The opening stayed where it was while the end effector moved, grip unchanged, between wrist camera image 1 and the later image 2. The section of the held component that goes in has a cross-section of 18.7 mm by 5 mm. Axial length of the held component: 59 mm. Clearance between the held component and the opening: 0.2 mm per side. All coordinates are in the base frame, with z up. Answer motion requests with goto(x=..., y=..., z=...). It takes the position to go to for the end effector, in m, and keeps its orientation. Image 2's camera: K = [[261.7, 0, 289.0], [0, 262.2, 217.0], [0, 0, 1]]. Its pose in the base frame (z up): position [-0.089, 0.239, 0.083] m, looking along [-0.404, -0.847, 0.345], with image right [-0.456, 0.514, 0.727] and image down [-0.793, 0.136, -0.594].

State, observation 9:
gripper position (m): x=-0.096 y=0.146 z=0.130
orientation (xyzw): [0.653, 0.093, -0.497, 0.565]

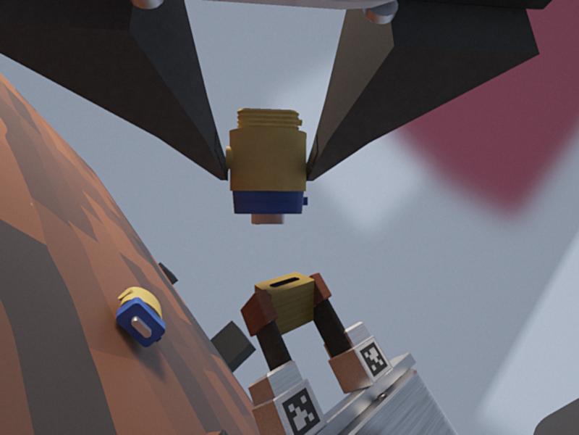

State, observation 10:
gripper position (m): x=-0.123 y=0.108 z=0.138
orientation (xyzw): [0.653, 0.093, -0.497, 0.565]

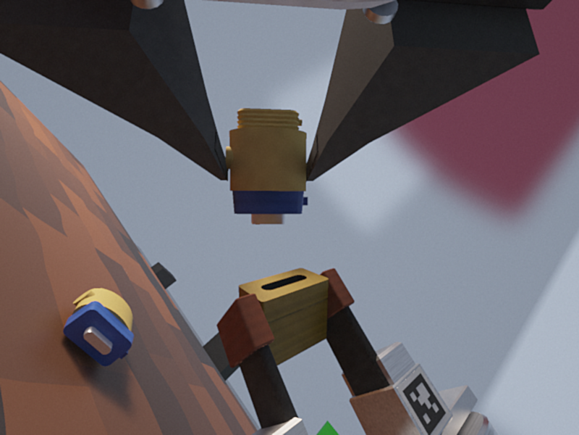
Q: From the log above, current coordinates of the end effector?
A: x=-0.123 y=0.108 z=0.138

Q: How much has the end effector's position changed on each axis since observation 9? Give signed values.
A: x=-0.027 y=-0.038 z=0.008

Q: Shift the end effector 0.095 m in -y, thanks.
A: goto(x=-0.123, y=0.013, z=0.138)
